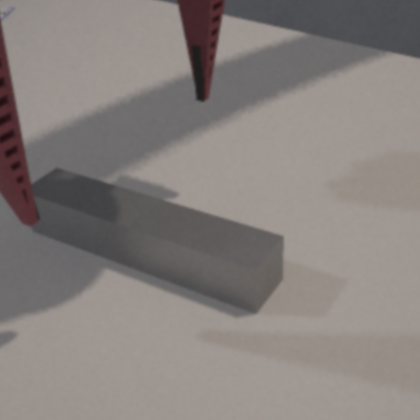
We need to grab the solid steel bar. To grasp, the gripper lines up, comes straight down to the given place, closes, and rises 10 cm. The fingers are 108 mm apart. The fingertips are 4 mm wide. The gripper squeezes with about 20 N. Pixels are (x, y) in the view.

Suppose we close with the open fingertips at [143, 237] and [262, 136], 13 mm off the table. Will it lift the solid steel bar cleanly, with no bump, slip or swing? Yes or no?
No
